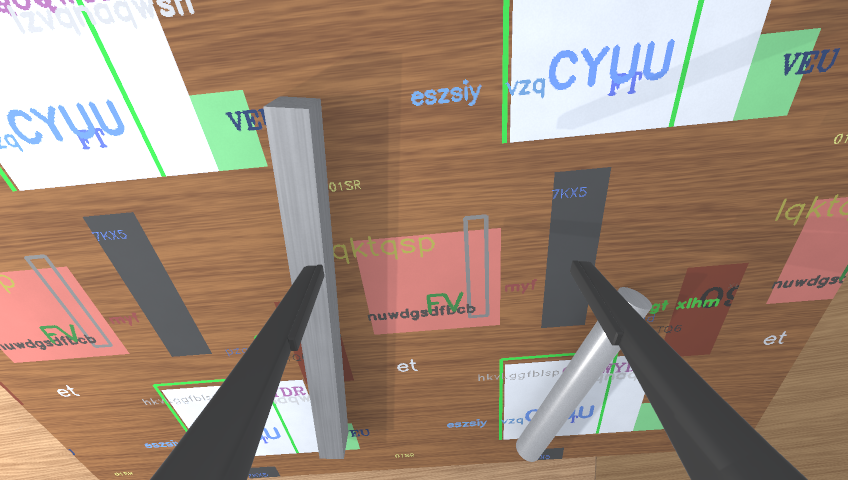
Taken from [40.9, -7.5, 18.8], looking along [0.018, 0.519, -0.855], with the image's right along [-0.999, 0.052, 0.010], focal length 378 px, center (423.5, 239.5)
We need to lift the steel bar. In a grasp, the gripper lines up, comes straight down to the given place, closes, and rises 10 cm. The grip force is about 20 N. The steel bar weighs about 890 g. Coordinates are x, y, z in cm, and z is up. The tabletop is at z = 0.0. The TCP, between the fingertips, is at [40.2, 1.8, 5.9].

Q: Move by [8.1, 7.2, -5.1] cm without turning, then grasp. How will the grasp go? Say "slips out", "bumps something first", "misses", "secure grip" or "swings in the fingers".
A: secure grip

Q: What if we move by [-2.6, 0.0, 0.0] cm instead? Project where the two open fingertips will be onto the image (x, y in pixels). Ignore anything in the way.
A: [386, 266] and [633, 262]

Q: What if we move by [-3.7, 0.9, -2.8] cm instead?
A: [413, 247] and [623, 244]

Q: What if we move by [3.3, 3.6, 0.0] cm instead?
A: [269, 335] and [490, 331]

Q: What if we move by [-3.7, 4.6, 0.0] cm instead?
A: [417, 343] and [633, 340]
